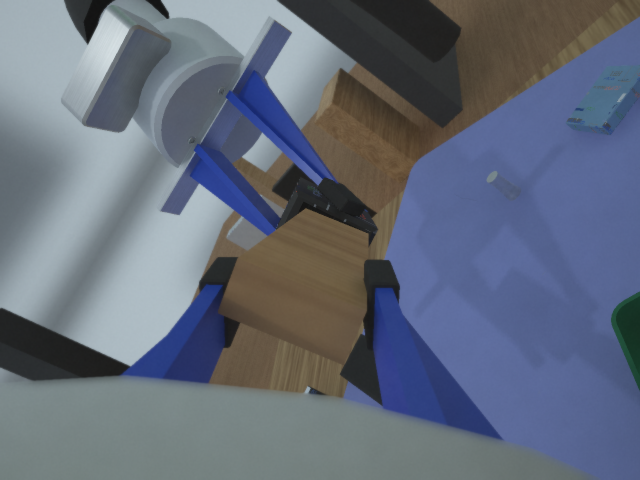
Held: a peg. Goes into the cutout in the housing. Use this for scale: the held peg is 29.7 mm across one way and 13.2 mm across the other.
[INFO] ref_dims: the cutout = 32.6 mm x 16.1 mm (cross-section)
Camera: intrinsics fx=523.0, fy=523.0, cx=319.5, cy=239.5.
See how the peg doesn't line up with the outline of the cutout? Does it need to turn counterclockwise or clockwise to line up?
clockwise
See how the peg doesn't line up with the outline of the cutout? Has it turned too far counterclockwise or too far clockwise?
counterclockwise
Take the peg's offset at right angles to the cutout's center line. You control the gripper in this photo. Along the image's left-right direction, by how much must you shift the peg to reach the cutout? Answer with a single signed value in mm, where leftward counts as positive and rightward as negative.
+2 mm
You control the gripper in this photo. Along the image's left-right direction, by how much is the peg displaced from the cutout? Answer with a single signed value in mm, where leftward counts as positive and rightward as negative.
-2 mm
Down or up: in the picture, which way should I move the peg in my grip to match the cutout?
down
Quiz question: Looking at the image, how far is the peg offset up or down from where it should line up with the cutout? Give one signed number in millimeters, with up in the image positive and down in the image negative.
+1 mm
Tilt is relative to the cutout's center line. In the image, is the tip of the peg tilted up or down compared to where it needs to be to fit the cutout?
down
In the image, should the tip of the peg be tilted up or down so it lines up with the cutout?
up
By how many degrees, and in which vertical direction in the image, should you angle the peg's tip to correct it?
3° up
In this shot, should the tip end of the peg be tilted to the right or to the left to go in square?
It should be tilted to the left.
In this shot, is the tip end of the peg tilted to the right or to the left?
It's tilted to the right.
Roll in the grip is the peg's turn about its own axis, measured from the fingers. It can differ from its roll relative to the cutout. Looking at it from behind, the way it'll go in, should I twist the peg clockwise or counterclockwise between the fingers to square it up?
counterclockwise
